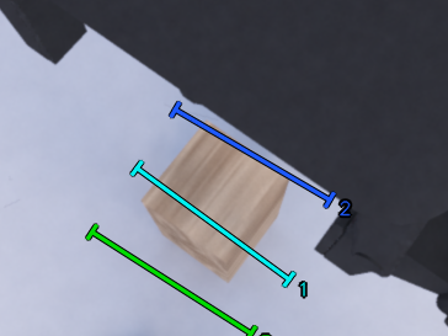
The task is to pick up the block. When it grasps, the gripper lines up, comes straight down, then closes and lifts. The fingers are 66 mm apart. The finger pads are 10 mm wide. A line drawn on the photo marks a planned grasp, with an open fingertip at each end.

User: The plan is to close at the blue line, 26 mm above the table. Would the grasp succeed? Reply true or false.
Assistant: false
